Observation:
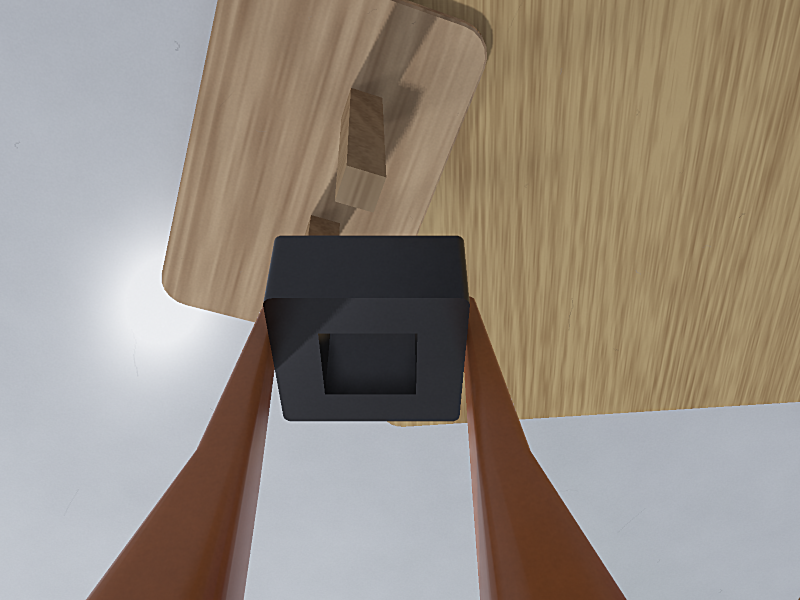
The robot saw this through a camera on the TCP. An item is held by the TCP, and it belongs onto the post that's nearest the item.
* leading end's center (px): [371, 301]
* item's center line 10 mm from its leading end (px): [370, 338]
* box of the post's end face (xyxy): [334, 165, 386, 212]
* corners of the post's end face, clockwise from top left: [346, 165], [386, 177], [373, 212], [334, 201]
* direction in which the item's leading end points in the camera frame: [0.00, -0.71, 0.70]
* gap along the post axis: 40 mm
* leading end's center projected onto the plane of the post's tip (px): [370, 209]
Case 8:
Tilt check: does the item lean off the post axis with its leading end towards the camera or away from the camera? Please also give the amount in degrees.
12 degrees towards
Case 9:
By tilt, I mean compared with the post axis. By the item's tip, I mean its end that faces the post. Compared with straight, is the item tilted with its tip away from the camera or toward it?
It's tilted with its tip toward the camera.
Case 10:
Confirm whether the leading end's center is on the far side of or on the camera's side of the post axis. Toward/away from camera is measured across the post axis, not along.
far side
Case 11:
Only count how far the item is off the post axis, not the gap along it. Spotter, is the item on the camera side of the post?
No
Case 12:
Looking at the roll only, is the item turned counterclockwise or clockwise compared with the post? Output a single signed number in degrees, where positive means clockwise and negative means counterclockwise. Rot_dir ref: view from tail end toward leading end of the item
-19
